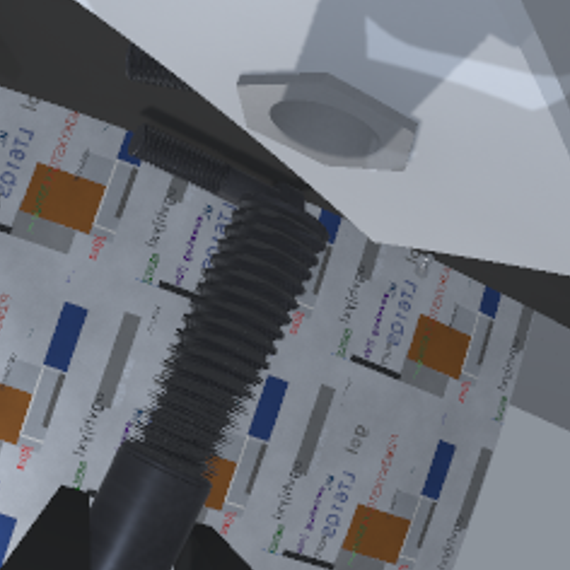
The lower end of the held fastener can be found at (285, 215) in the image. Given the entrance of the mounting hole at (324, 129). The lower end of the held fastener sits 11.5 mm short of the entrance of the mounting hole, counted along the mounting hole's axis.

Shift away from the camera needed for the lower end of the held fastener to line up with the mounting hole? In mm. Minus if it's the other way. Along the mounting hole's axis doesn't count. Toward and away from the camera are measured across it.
-11.0
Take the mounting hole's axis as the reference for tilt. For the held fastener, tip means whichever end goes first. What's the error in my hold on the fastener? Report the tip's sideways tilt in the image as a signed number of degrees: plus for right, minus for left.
7°
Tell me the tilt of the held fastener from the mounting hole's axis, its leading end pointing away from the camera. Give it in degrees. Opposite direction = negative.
1
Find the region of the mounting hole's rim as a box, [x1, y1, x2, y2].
[269, 100, 380, 156]
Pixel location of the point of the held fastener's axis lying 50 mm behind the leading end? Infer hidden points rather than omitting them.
(146, 507)
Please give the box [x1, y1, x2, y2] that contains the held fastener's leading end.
[243, 192, 327, 238]
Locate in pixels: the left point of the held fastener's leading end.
(243, 196)
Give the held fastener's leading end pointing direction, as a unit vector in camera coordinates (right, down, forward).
[0.43, -0.90, -0.01]
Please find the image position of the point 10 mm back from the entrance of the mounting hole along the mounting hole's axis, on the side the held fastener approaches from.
(305, 190)
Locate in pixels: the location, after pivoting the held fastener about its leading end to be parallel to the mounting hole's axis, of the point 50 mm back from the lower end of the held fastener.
(181, 521)
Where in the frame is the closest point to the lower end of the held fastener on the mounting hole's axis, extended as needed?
(302, 199)
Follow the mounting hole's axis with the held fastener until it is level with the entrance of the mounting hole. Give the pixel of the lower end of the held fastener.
(306, 151)
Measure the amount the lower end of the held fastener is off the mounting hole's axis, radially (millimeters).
11.1 mm
